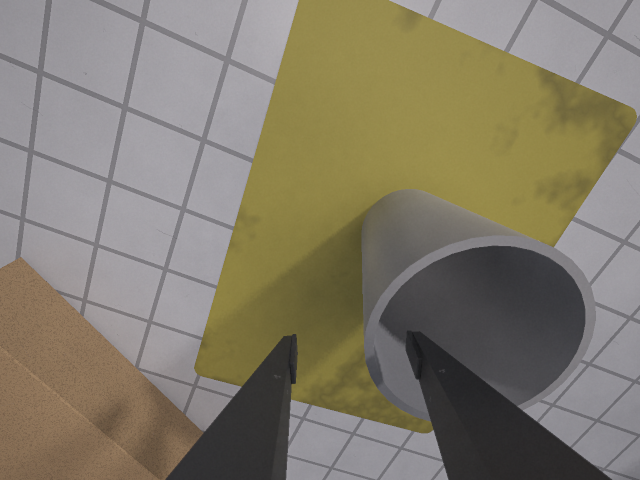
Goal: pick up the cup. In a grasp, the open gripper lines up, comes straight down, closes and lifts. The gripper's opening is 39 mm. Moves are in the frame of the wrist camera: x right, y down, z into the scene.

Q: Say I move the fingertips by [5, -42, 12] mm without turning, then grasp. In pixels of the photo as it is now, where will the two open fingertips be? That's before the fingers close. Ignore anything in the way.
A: [312, 226] and [411, 223]

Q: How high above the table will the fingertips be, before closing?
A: 83 mm

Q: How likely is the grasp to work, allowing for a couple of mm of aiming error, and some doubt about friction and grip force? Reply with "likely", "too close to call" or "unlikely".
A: unlikely

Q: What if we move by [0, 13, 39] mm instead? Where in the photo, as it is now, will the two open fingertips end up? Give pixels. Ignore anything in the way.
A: [302, 346] and [385, 343]

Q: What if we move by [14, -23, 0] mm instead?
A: [334, 278] and [443, 275]

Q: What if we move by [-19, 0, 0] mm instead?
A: [243, 343] and [351, 339]

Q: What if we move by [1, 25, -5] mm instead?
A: [300, 419] and [413, 415]
